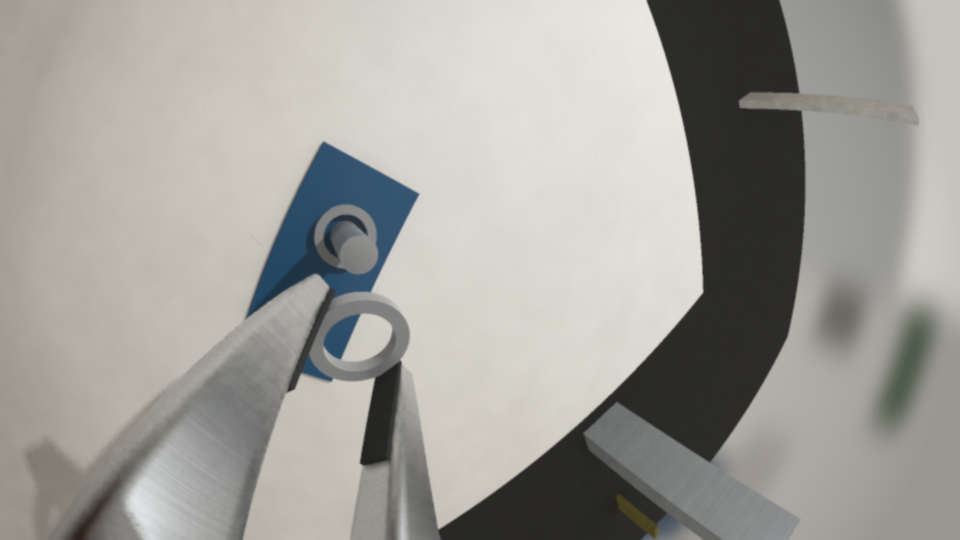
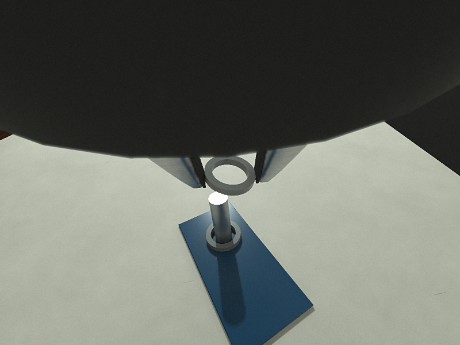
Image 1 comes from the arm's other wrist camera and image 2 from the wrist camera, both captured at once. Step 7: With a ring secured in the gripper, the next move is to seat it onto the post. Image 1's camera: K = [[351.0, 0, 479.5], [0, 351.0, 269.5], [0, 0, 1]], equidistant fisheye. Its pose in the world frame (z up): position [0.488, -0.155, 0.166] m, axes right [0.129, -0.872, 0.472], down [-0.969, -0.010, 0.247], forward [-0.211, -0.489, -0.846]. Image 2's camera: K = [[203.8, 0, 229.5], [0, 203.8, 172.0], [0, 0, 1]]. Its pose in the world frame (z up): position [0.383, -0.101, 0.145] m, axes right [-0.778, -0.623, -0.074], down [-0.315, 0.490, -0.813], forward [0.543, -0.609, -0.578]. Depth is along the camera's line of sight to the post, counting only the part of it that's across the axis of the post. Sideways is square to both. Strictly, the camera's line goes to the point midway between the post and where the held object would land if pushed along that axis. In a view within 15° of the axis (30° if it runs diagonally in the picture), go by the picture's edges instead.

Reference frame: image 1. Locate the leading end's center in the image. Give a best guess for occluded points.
[357, 334]

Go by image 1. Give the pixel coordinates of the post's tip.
[359, 255]

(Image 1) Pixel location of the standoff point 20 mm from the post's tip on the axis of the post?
[369, 269]

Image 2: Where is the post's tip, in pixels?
[218, 197]

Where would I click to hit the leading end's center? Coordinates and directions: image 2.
[229, 176]

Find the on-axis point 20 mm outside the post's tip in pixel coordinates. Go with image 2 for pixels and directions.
[214, 175]

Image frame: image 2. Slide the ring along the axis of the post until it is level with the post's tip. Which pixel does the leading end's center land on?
[232, 211]

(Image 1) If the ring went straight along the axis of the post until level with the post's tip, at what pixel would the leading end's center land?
[344, 301]

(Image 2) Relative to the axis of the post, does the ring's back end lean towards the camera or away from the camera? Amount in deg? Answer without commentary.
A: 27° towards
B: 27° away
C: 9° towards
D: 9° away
C

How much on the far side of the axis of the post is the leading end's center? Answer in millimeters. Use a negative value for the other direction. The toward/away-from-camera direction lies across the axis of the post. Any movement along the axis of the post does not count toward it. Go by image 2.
-15.2

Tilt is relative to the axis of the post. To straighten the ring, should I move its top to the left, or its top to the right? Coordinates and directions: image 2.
Top to the left

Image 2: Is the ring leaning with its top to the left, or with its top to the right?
Top to the right

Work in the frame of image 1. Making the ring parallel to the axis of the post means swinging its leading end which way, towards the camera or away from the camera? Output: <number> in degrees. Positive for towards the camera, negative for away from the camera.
-13

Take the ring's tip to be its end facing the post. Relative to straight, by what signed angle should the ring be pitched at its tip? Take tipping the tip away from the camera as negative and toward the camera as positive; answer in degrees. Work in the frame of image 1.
-13°

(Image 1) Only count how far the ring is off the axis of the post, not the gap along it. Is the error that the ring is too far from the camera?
Yes

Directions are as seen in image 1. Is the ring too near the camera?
No
